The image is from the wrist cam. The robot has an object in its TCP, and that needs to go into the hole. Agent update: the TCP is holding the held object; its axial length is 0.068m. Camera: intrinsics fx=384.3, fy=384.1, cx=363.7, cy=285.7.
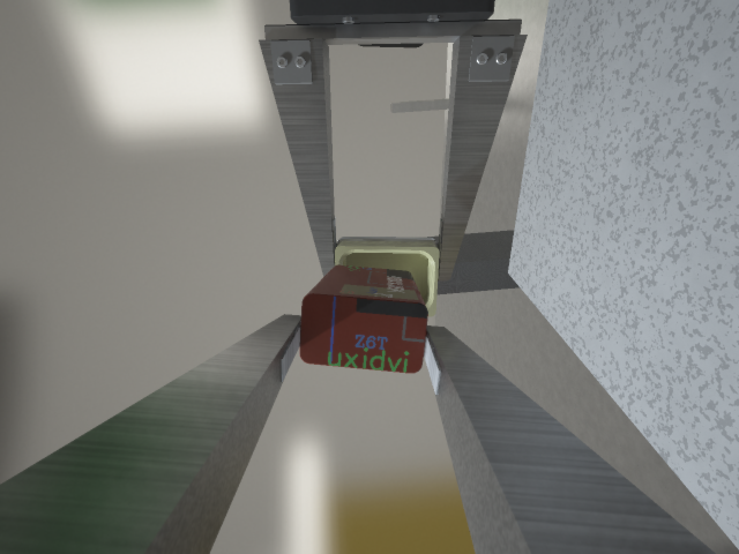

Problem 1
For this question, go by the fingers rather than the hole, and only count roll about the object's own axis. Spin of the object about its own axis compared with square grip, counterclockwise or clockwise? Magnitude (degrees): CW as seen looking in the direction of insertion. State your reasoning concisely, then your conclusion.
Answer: Across its tip, its midline runs from [330, 287] to [410, 294]
Square in the fingers, that would run from [330, 287] to [410, 294]
So it's rolled about 0°
Answer: 0°

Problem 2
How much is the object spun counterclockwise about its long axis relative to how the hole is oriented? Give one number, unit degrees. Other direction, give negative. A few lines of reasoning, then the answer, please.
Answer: Across its tip, its midline runs from [330, 287] to [410, 294]
Matched to the hole, that would run from [330, 290] to [410, 291]
So it's rolled about 4° clockwise
Answer: -4

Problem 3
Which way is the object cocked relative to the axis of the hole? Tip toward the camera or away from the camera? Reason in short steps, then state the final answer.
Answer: If it were straight, the object would be seen about 17° from end-on
It's seen about 11° from end-on
Its rear end leans 17 - 11 = 6° toward the camera, so its tip points away from the camera
Answer: away

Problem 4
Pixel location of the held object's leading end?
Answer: [370, 291]

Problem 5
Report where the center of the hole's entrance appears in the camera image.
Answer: [386, 282]

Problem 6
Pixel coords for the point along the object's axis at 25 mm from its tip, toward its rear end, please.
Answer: [368, 302]

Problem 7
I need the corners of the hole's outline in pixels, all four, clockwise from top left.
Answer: [342, 253], [431, 254], [429, 310], [342, 308]

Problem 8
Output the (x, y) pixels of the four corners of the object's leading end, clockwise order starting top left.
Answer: [332, 264], [413, 271], [408, 317], [329, 310]

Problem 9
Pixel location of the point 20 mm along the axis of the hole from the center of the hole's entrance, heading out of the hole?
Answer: [385, 293]

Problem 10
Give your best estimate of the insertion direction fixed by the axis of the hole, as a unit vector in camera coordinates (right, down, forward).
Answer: [0.06, -0.27, 0.96]

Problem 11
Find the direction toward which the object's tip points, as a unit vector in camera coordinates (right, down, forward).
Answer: [0.05, -0.18, 0.98]

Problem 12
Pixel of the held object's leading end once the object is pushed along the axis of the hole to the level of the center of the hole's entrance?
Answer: [372, 281]
